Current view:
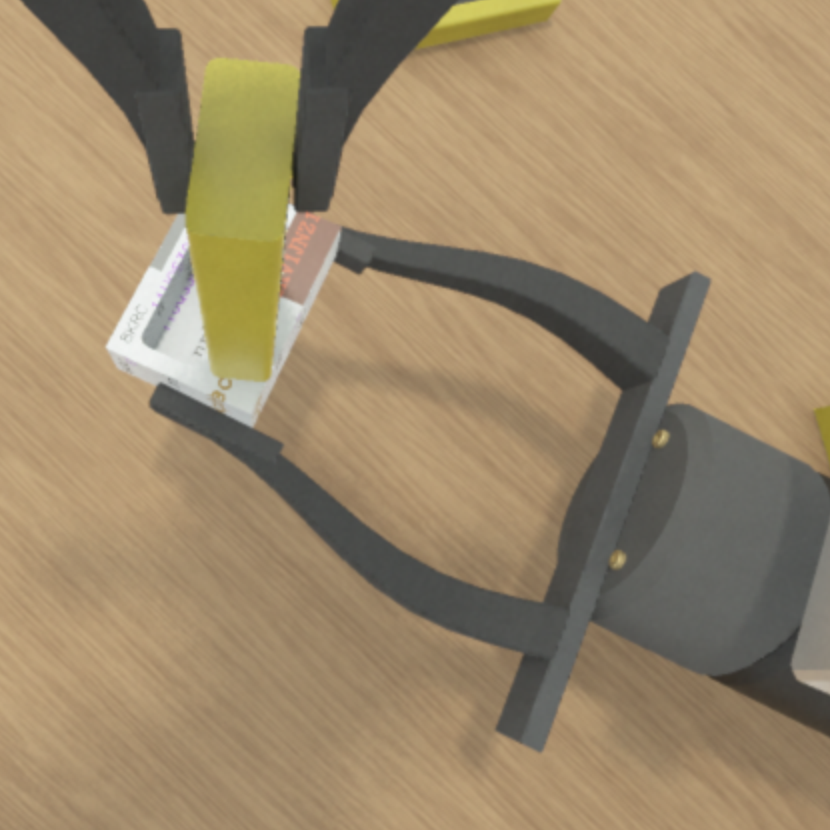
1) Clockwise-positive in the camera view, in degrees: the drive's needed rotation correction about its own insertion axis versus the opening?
19°
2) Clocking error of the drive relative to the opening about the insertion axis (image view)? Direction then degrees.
CCW 19 deg
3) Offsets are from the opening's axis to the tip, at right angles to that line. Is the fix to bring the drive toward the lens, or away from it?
Away from the lens, 7.3 mm.
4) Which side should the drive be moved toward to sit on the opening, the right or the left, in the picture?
left
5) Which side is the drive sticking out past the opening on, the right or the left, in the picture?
right
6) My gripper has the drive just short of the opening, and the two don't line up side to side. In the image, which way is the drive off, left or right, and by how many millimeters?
Right, 12.1 mm
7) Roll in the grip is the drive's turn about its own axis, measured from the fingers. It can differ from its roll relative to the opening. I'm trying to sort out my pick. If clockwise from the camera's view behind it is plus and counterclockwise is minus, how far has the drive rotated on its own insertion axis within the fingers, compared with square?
7°
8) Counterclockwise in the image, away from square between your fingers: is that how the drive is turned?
No
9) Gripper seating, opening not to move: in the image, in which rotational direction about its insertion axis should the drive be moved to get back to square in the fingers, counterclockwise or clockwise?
Counterclockwise
